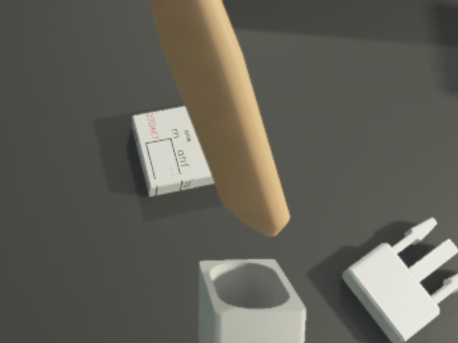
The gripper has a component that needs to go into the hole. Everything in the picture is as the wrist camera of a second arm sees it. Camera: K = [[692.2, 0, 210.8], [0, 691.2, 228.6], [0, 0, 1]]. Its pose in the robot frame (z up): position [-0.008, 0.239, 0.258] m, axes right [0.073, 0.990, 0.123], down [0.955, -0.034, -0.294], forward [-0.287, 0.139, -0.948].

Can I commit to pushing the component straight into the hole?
Not yet. Tilt the component's tail end 15° right and 30° to the far side, pivoting on its leading end. Turn it 32° clockwise, as seen from its tail end. Then slide it straight in.
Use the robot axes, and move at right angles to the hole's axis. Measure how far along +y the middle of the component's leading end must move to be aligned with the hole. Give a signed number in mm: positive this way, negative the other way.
-2.0
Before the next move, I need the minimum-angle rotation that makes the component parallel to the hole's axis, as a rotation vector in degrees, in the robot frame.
[-12, -25, -18]
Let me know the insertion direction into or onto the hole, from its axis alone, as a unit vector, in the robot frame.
[0.82, -0.01, -0.57]
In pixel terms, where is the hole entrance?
(248, 283)
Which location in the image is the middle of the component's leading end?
(259, 223)
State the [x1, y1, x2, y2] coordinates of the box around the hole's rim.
[209, 262, 289, 309]
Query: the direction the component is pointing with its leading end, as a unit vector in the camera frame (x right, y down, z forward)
[0.28, 0.66, 0.69]
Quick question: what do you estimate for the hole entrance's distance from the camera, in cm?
12.3 cm
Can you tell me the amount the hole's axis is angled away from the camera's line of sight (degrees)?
68°
